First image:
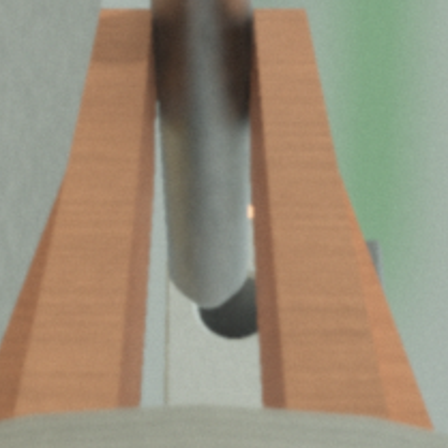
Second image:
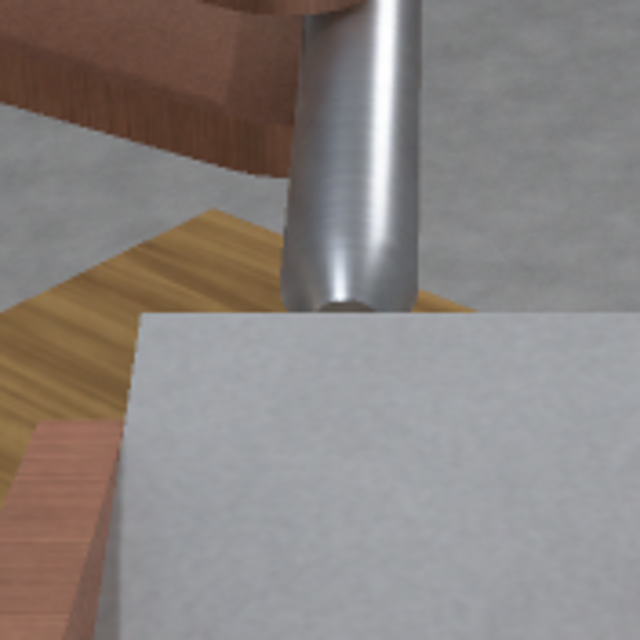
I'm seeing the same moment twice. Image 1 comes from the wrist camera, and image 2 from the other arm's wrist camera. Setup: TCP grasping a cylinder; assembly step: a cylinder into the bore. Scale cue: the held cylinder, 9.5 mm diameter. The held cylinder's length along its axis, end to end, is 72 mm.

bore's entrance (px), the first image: (234, 303)
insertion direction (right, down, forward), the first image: [0.01, 0.56, 0.83]
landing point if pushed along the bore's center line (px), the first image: (208, 351)
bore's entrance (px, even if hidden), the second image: (455, 441)
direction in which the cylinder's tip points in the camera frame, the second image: [-0.01, 0.62, -0.79]
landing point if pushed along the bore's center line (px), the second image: (340, 488)
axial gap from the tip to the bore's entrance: 17.1 mm
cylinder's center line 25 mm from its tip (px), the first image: (205, 180)
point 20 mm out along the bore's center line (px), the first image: (237, 228)

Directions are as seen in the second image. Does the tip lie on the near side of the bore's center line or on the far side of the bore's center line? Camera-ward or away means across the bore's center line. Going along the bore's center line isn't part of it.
far side

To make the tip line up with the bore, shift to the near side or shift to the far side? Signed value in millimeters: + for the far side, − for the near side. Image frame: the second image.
-3.6
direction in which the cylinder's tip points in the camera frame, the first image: [0.03, 0.57, 0.82]

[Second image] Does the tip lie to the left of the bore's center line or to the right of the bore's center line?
left

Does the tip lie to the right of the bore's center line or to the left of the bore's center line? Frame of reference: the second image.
left
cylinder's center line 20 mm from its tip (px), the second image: (354, 181)

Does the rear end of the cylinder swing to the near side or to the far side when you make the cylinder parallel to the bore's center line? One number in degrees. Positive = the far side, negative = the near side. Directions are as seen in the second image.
-1.0
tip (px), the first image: (208, 289)
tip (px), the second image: (346, 331)
